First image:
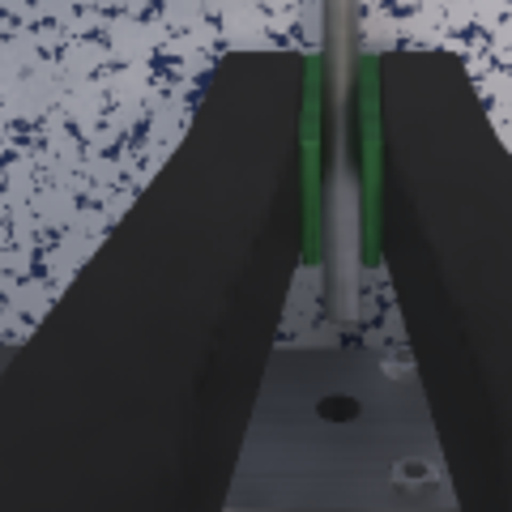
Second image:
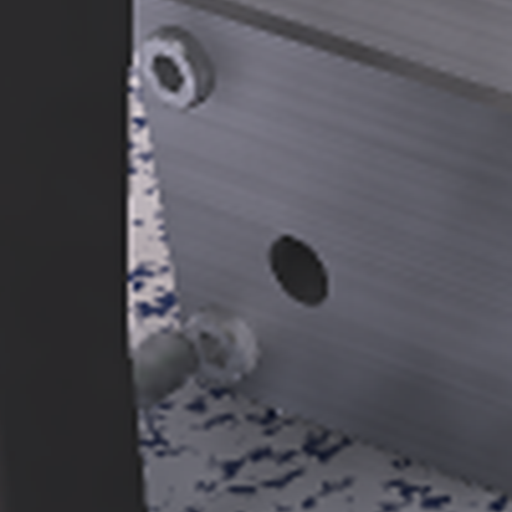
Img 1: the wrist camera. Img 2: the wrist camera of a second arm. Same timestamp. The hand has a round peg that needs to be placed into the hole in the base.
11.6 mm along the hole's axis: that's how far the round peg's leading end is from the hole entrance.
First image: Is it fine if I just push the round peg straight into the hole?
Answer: Yes. It's lined up and straight, so push it straight in.
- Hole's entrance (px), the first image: (339, 408)
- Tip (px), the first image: (341, 323)
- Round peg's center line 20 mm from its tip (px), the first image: (341, 162)
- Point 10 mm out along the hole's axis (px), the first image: (339, 336)
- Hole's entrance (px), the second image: (299, 271)
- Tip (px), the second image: (188, 345)
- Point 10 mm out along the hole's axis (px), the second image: (206, 334)
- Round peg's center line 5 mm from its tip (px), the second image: (139, 378)
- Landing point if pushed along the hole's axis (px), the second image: (296, 272)
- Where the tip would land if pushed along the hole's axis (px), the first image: (341, 407)
